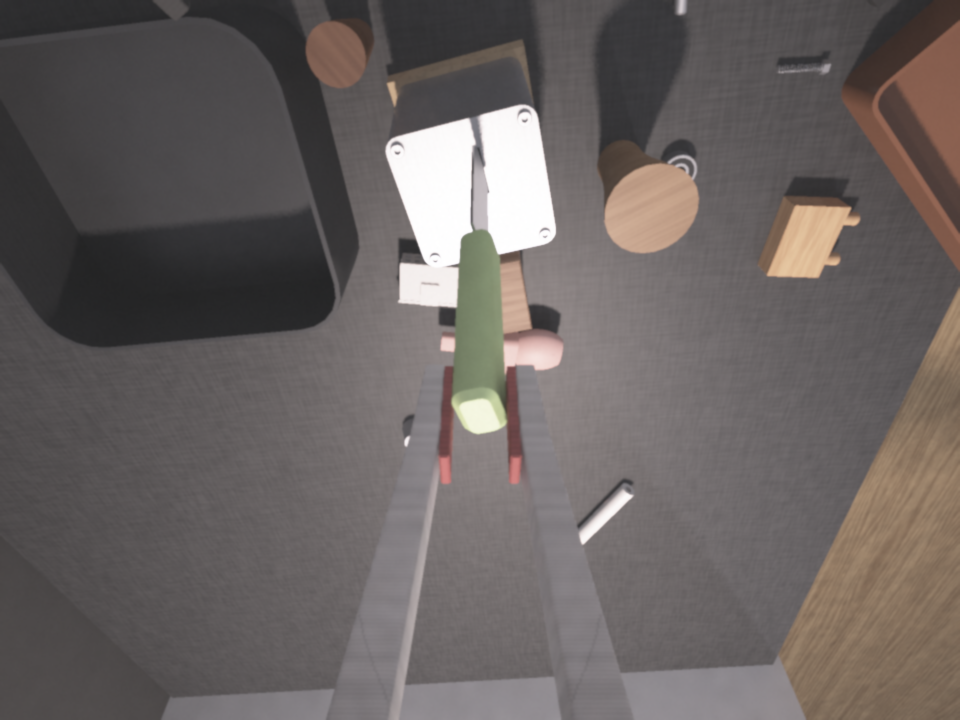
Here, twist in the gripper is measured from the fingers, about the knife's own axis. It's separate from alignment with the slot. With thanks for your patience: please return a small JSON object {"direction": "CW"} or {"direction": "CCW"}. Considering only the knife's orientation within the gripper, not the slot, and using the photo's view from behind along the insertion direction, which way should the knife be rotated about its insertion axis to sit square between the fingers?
{"direction": "CW"}
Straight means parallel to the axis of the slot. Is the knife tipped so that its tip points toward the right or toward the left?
Its tip points toward the right.
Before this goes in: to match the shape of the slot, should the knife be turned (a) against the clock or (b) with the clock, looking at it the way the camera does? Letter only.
b
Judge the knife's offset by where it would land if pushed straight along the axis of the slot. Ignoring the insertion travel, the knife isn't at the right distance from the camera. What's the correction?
Move it farther from the camera.
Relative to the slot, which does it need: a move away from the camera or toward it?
away
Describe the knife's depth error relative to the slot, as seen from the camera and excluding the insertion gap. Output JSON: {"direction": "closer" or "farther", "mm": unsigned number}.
{"direction": "closer", "mm": 6}
